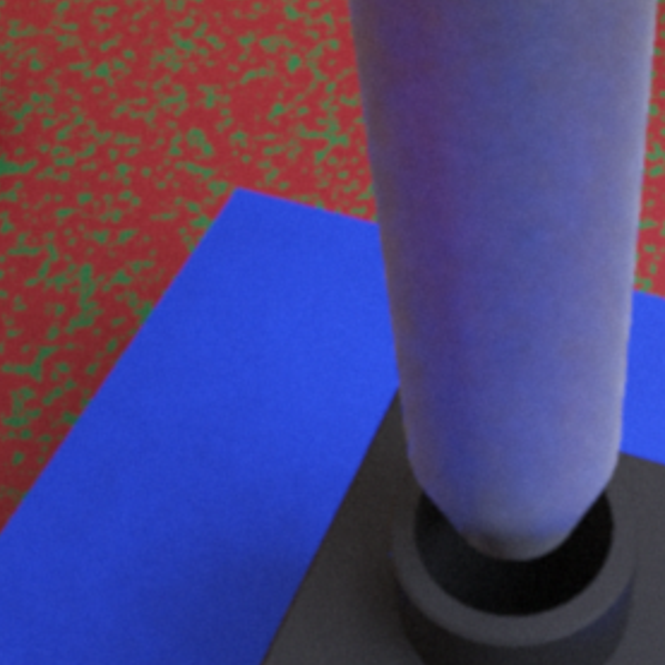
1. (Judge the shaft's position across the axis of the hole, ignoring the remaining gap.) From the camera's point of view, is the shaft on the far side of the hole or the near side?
The far side
